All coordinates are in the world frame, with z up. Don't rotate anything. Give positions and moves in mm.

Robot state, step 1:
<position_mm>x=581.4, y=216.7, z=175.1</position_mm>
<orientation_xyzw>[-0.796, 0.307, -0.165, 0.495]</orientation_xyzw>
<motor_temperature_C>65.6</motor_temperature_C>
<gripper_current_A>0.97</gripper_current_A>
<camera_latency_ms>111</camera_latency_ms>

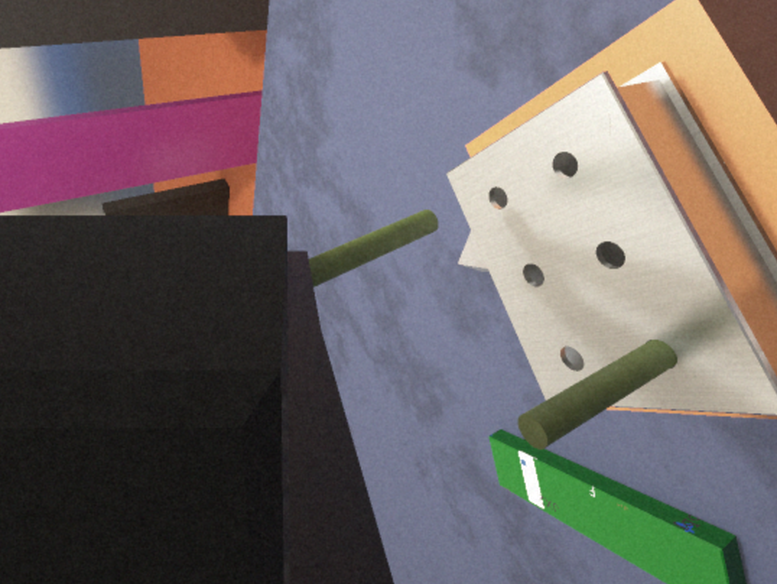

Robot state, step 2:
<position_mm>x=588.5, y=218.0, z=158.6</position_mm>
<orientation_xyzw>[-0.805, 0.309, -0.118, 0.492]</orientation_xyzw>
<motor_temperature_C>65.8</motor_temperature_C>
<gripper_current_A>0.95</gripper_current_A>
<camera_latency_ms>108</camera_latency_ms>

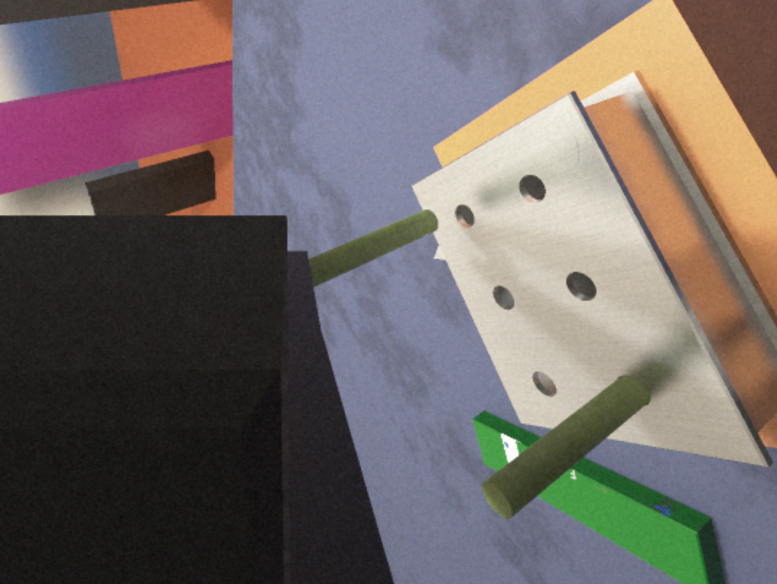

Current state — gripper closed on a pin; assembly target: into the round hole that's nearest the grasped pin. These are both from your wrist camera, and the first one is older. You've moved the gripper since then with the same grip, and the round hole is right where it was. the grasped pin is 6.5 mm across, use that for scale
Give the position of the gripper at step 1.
x=581.4, y=216.7, z=175.1

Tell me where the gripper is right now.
x=588.5, y=218.0, z=158.6
